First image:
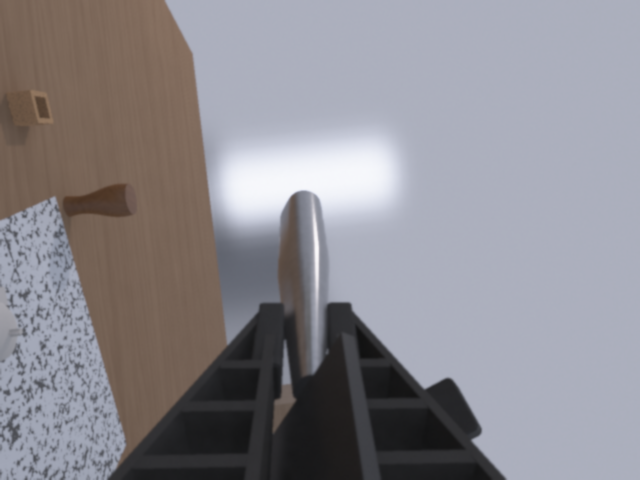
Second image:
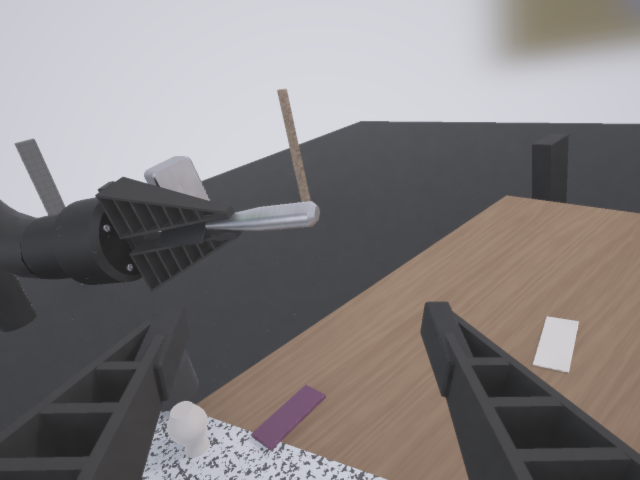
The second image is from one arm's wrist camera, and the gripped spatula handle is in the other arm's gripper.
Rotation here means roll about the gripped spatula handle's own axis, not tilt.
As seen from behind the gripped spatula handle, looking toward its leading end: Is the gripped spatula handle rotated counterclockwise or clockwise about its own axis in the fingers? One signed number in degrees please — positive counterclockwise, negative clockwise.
-27
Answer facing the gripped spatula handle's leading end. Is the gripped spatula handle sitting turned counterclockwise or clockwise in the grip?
Counterclockwise
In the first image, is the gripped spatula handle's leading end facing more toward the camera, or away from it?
Away
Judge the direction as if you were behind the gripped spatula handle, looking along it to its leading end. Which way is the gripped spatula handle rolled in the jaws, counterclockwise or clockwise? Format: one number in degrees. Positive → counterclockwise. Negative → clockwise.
-27
